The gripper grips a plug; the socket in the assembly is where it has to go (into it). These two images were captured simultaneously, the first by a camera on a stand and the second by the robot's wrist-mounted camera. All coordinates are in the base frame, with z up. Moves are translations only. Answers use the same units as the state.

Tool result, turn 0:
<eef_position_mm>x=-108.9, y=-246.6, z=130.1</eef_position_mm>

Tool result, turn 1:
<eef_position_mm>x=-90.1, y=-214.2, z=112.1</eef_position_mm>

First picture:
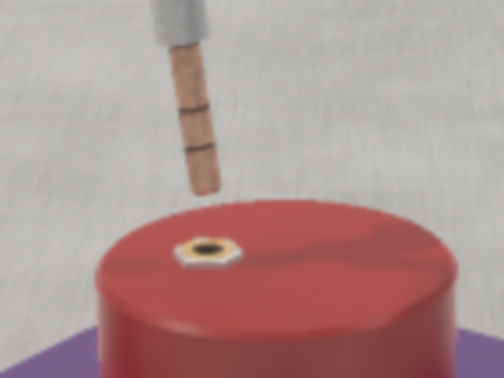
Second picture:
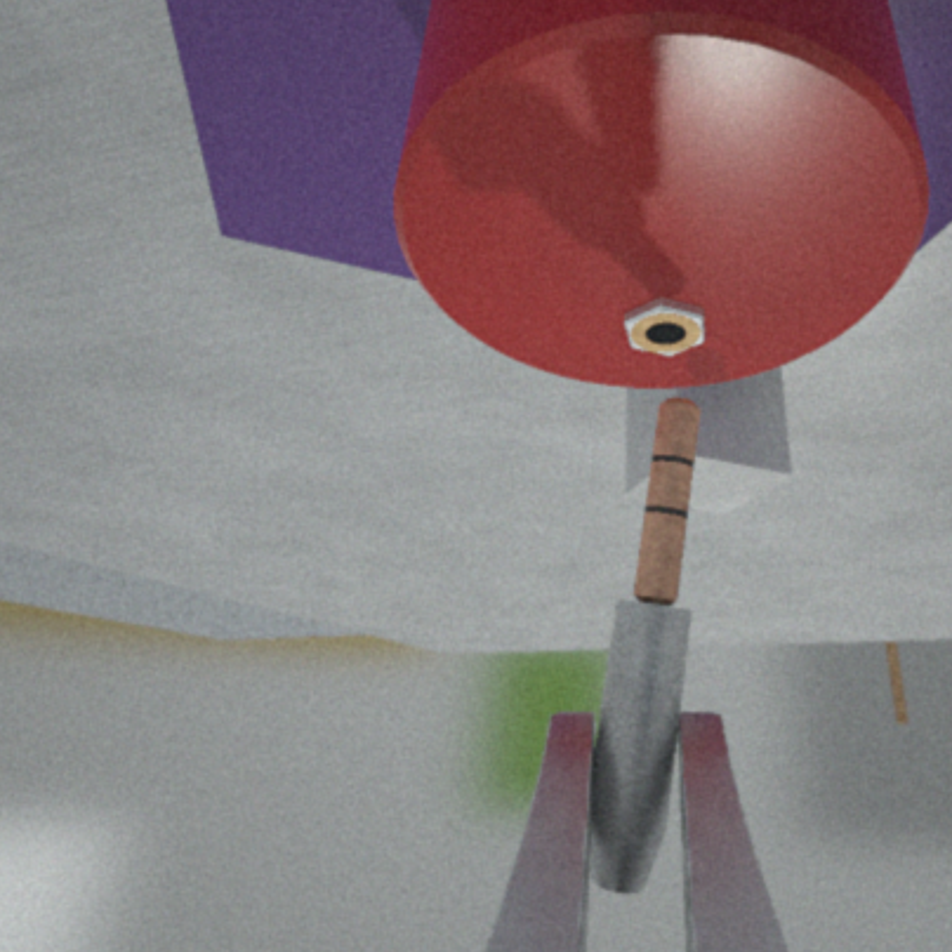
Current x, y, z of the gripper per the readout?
x=-90.1, y=-214.2, z=112.1
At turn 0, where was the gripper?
x=-108.9, y=-246.6, z=130.1
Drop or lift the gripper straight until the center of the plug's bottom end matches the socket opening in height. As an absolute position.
x=-90.1, y=-214.2, z=99.3
